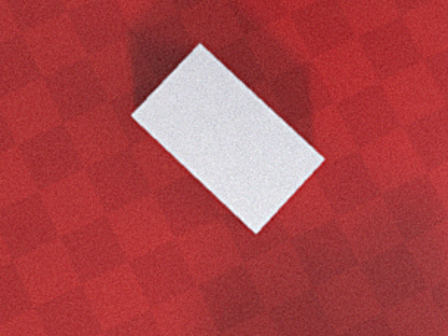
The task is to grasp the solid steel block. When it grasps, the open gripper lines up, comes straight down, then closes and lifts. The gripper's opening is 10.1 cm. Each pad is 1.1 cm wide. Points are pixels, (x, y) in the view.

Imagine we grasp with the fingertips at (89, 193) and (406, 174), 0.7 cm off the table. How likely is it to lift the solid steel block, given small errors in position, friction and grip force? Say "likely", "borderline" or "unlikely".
unlikely
